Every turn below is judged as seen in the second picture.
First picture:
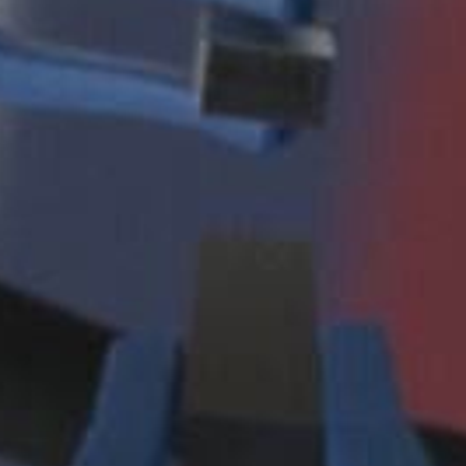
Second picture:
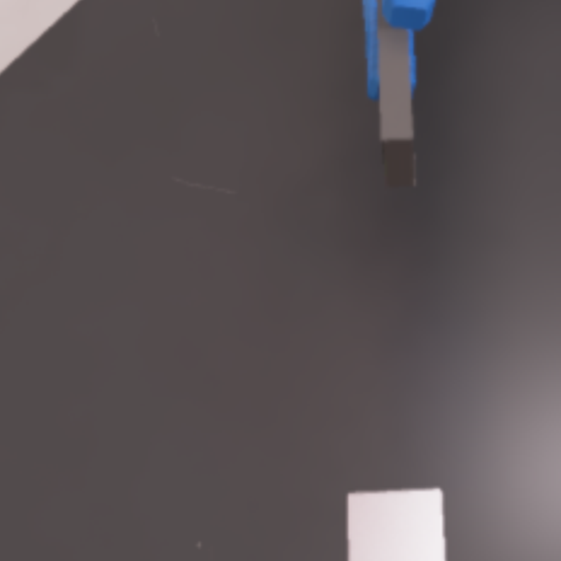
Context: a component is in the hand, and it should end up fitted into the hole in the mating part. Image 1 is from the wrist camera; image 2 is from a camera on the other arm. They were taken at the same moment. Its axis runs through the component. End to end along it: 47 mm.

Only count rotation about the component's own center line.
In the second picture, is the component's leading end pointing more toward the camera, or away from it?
Toward
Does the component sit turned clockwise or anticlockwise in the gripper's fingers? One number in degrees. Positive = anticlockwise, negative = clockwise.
+11.7
